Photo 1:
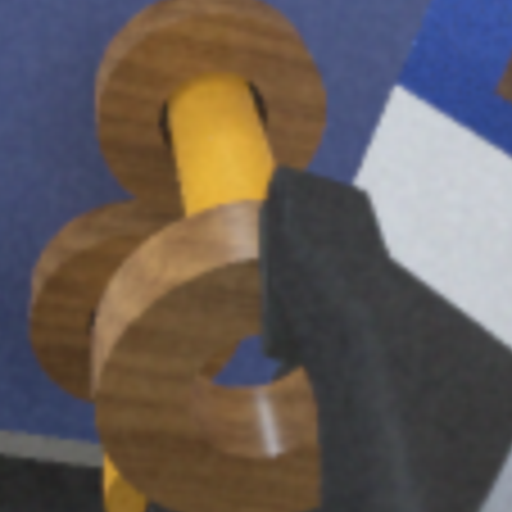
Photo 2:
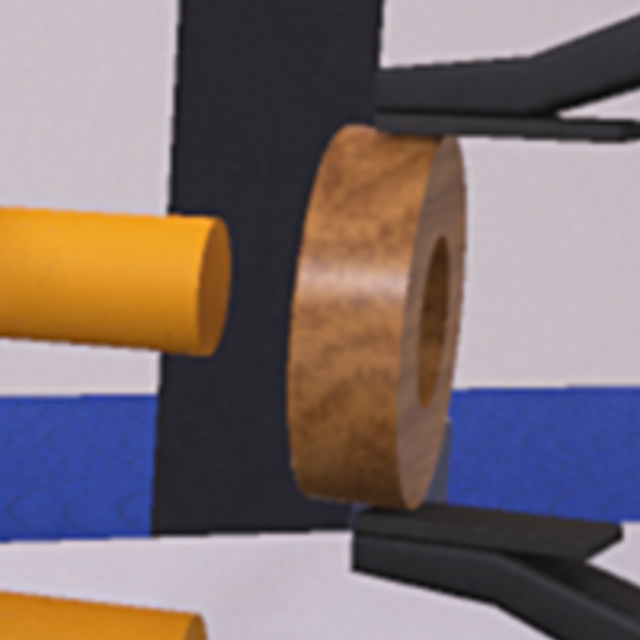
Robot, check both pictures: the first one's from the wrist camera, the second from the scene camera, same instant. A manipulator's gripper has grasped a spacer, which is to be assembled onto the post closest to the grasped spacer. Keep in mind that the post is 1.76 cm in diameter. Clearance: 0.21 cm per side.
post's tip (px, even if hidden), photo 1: (249, 258)
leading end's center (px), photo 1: (252, 330)
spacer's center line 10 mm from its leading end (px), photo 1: (263, 380)
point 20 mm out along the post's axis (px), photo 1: (271, 343)
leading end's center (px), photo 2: (329, 312)
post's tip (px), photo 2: (213, 287)
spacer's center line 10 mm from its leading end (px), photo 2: (409, 320)
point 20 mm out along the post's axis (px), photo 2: (370, 298)
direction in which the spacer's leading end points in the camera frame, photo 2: [-0.92, -0.11, 0.37]
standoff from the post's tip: 15.3 mm
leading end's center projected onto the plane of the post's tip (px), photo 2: (210, 304)
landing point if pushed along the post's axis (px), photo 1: (236, 266)

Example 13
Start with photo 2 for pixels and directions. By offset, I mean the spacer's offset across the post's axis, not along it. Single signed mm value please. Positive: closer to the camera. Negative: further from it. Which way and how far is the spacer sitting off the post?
1.2

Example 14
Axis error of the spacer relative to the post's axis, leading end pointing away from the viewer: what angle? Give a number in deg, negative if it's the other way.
0
